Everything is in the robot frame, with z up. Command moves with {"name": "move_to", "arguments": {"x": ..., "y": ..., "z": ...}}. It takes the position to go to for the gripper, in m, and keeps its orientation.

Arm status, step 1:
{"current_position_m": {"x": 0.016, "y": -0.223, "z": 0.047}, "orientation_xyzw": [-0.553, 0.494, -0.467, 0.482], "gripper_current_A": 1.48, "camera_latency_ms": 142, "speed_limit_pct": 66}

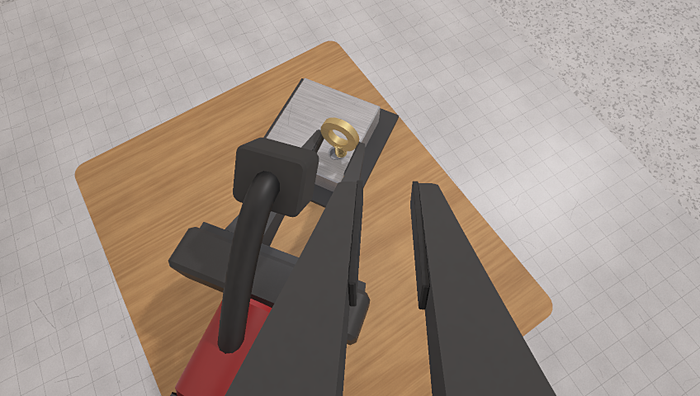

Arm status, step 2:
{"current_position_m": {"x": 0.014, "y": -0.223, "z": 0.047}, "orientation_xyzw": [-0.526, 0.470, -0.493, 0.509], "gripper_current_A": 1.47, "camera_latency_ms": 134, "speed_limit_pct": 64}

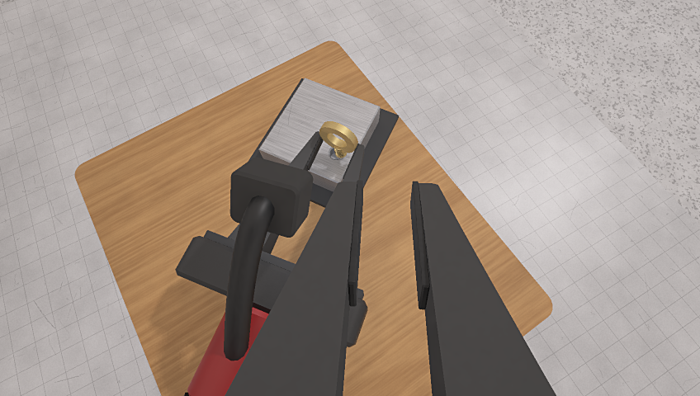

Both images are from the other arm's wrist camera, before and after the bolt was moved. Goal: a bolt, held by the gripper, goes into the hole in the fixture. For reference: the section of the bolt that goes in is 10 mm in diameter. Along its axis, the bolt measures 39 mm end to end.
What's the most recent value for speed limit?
64%

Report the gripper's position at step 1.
{"x": 0.016, "y": -0.223, "z": 0.047}

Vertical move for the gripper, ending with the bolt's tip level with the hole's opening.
{"name": "move_to", "arguments": {"x": 0.014, "y": -0.223, "z": 0.045}}

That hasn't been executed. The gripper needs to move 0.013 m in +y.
{"name": "move_to", "arguments": {"x": 0.014, "y": -0.210, "z": 0.047}}
